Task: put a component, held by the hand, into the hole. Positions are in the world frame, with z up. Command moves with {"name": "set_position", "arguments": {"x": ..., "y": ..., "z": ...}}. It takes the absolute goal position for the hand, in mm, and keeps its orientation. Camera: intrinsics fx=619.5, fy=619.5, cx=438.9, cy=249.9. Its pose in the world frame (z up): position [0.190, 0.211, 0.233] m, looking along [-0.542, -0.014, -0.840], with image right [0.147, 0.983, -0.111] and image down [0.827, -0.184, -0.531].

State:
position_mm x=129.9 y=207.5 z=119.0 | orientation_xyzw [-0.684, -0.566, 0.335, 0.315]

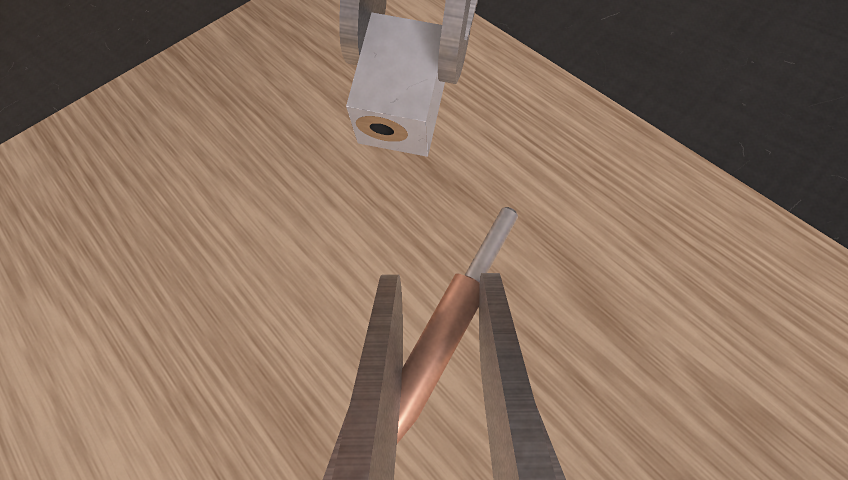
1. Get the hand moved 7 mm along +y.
{"name": "set_position", "arguments": {"x": 129.9, "y": 214.5, "z": 119.0}}
